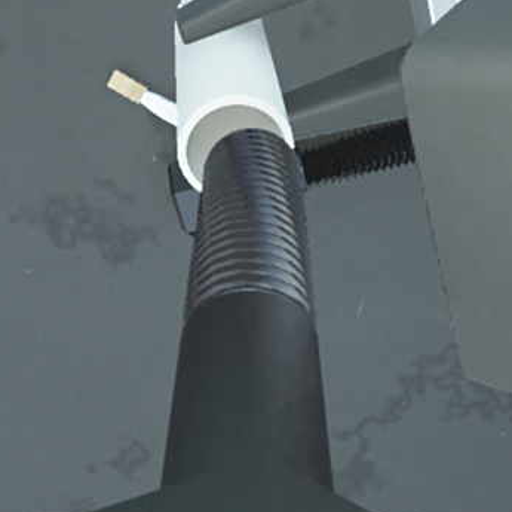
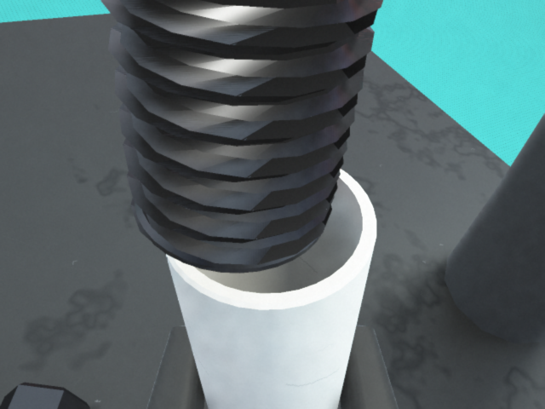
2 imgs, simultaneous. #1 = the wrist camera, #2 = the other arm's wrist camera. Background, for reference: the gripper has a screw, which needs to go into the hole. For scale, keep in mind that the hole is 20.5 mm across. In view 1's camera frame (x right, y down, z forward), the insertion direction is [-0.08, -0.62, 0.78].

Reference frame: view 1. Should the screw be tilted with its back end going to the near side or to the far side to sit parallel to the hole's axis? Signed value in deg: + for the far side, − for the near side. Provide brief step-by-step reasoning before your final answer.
If it were straight, the screw would be seen about 29° from end-on
It's seen about 23° from end-on
Its back end leans 29 - 23 = 6° to the near side, so its tip points to the far side
Answer: 6
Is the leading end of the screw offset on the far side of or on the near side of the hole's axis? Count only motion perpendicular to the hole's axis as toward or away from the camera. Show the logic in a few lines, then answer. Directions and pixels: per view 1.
View 1: tip at (252,172), hole at (236,151)
View 2: tip at (233,202), hole at (268,214)
Let g be the gap along the axis, d the offset away from view 1's camera, and s the offset to the right in view 1
s ≈ 2.5 mm
In view 1 it looks 4.5 mm out along the axis: 0.46 g + 0.89 d - 0.01 s = 4.5
In view 2 it looks 1.3 mm out along the axis: 0.68 g + 0.14 d - 0.72 s = 1.3
Solving: g = 3.9 mm, d = 3.1 mm
Answer: Far side
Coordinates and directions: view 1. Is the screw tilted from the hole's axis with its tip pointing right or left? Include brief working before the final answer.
Tip at (252,172)
50 mm back along its center line: (249,307)
If it were straight, that would be at (278,329)
The difference has a component of 24.6 px left
At about 6.58 px/mm, that's 24.6 / 6.58 = 3.7 mm
Its back end leans asin(3.7 / 50) = 4° that way, so its tip points right
Answer: Right
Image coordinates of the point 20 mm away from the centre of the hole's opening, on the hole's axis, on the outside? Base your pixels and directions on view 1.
(243,202)
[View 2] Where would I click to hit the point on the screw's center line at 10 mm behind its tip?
(238,117)
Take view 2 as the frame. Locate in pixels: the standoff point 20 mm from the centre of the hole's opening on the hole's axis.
(264,43)
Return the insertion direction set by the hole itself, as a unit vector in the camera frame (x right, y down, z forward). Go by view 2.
[0.01, 0.70, 0.72]
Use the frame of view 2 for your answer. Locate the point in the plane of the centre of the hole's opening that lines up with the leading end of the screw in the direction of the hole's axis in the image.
(236,228)
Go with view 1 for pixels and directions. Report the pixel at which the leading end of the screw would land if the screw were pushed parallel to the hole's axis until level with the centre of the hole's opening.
(250,163)
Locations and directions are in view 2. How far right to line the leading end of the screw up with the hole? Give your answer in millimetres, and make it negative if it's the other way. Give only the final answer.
3.6
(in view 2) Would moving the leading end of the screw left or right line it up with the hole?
Right
